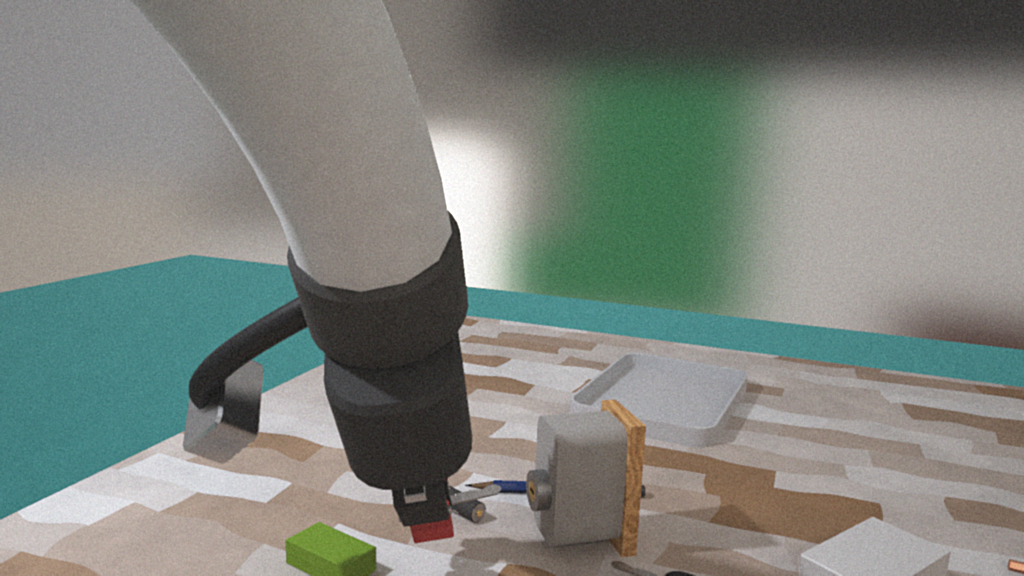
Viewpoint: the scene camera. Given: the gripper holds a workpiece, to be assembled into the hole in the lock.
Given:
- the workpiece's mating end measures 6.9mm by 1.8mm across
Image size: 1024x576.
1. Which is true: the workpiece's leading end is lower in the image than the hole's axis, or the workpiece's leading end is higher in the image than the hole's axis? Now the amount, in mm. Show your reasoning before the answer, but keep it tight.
Tip at (500,488), hole at (532,490)
Gap along the axis ≈ 20.0 mm
Pushed straight in, it lands at (531,485)
Its miss has a component of 5.7 px toward the top of the picture
Scale that way ≈ 1.64 px/mm
Offset = 5.7 / 1.64 = 3.5 mm
Final answer: 3.5 mm higher
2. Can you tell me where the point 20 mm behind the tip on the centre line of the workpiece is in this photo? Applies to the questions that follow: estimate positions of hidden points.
(469,495)
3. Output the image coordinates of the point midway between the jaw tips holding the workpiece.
(431,506)
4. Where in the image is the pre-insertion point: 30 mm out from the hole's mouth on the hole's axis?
(485,495)
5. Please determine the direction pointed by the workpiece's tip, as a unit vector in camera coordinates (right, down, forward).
[0.94, -0.13, 0.31]
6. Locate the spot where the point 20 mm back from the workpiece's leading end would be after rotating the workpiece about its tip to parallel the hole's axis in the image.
(469,491)
